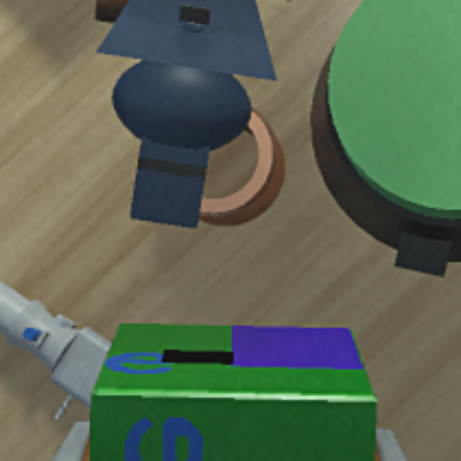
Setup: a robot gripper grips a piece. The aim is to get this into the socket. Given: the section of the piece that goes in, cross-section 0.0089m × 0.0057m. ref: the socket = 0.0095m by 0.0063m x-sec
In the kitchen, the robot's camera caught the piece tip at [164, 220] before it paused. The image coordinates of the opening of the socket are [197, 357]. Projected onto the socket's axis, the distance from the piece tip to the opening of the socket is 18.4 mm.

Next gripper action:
Swing the piece's back end 7.7° left, pivoting on its tip. Move the piece 4.8 mm right and 0.8 mm toward the camera. Then guide it straight in.

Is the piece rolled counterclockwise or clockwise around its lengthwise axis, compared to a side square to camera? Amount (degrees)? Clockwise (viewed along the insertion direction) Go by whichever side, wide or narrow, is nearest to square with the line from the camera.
0.8° clockwise
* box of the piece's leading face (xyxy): [131, 211, 196, 228]
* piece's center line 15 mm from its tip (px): [181, 108]
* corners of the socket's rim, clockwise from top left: [163, 349], [233, 351], [233, 364], [160, 362]
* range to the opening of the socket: 15.9 cm
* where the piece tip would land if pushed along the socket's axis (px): [162, 354]
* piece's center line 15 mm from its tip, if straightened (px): [165, 106]
